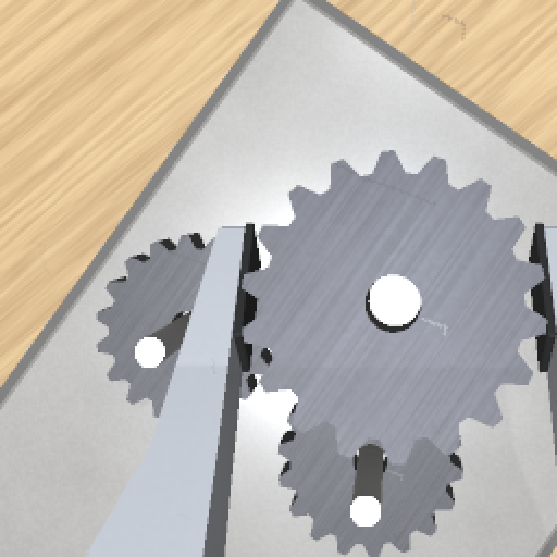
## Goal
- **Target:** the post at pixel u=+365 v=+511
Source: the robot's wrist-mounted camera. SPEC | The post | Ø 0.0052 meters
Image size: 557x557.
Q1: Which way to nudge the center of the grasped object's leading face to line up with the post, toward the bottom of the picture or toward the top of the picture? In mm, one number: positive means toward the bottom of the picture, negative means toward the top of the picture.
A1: 39.9
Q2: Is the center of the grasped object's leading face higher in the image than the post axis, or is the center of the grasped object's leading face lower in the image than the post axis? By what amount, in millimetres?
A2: higher, 39.9 mm
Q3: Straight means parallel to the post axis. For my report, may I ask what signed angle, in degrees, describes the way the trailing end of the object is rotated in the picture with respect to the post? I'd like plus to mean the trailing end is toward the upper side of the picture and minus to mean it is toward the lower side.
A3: +3°
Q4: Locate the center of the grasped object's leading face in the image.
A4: [395, 299]
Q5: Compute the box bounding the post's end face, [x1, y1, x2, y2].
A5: [350, 495, 380, 527]
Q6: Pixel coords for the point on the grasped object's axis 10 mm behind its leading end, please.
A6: [393, 303]
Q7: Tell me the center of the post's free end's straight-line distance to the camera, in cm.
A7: 18.8 cm
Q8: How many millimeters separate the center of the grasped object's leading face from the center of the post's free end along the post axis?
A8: 42.8 mm
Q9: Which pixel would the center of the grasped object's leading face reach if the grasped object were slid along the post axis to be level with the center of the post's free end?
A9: [395, 273]
